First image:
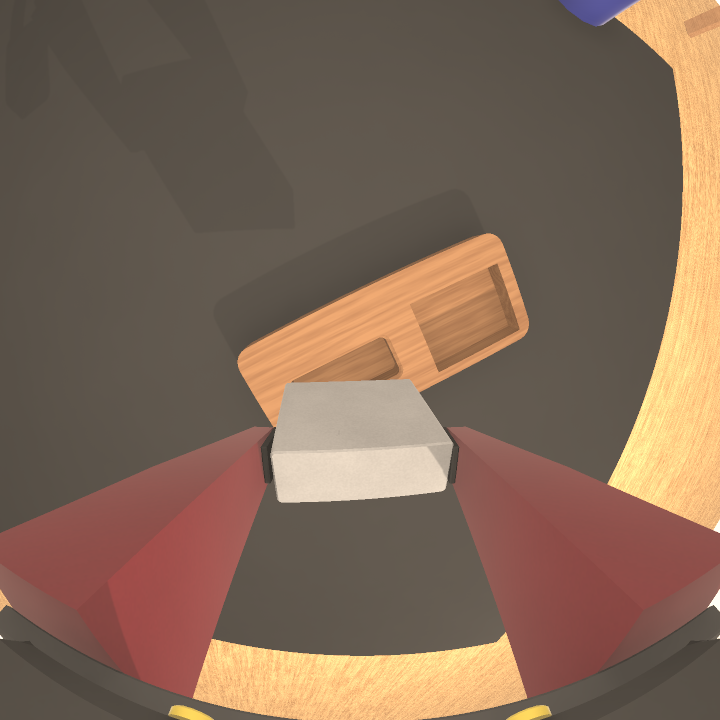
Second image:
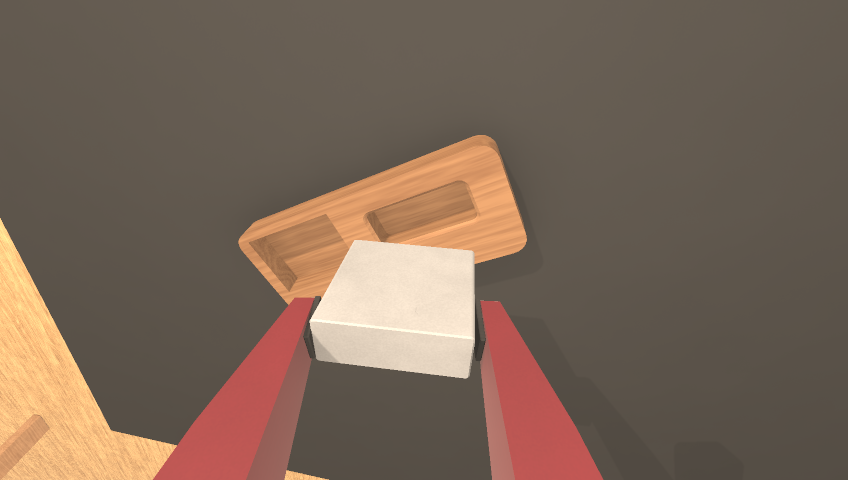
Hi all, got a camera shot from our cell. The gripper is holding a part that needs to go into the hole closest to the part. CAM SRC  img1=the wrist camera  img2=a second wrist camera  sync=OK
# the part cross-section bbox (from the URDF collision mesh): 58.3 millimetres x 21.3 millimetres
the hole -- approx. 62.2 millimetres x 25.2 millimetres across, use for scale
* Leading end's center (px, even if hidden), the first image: (349, 401)
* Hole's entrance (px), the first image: (345, 378)
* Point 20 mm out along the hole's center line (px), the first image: (347, 390)
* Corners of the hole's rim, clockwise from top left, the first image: (288, 383), (384, 335), (401, 373), (308, 418)
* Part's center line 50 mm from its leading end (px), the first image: (362, 465)
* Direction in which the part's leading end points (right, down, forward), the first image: [-0.12, -0.32, 0.94]
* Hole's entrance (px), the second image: (420, 218)
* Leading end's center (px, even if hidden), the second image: (412, 262)
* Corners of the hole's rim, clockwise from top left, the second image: (364, 216), (463, 181), (478, 219), (383, 249)
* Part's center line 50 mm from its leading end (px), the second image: (393, 337)
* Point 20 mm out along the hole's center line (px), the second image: (416, 237)
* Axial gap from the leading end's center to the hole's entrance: 40.1 mm
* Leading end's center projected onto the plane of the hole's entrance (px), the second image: (421, 220)
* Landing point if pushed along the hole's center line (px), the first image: (344, 376)
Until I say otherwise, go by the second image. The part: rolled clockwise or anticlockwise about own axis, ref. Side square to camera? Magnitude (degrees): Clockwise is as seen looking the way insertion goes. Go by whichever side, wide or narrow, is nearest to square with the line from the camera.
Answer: Anticlockwise, 10 degrees
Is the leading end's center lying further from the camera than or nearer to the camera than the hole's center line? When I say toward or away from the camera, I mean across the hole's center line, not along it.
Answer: Further
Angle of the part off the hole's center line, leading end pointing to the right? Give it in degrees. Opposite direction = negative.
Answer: 1
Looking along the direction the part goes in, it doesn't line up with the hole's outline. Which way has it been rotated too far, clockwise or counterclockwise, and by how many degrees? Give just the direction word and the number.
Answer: clockwise 26
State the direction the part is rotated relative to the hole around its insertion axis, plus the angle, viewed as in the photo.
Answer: clockwise, 26°
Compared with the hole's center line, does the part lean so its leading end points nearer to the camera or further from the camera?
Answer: Further
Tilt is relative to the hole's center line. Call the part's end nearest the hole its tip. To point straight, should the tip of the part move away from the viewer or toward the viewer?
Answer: toward
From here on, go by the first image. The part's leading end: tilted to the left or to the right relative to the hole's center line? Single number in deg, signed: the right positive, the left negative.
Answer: 0
